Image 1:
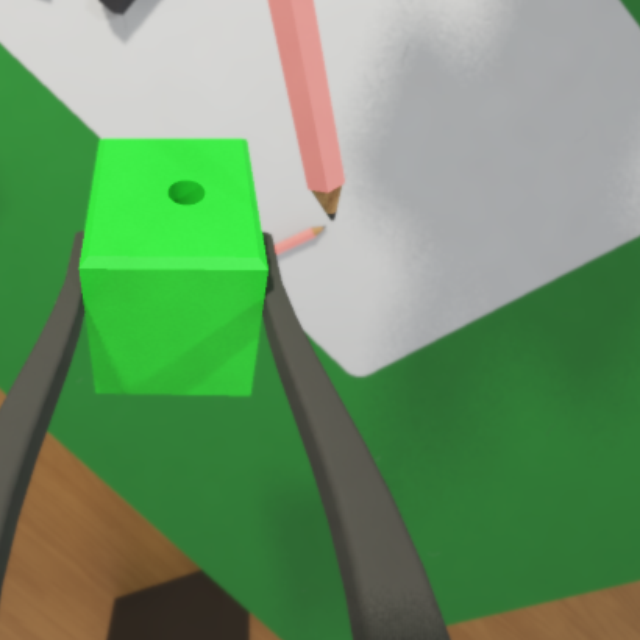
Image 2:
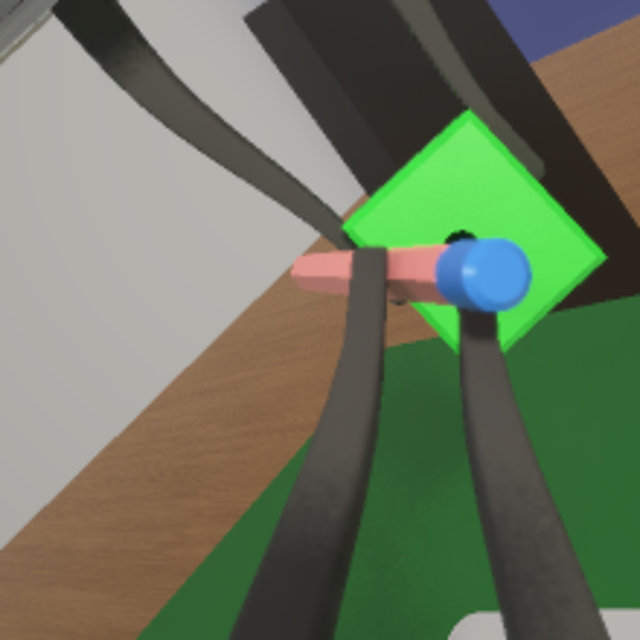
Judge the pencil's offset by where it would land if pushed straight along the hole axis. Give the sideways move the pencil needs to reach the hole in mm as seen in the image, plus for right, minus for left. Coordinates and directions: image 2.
+33.3 mm
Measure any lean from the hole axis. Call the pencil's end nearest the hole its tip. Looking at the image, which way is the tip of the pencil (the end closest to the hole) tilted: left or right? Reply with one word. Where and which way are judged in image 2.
left
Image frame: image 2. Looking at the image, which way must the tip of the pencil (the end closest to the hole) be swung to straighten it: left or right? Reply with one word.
right
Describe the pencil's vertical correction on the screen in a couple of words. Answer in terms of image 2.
Move it up
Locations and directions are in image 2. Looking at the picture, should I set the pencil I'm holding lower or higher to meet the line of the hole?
higher
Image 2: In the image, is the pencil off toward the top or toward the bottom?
Bottom
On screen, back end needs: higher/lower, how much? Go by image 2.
Lower, 7°
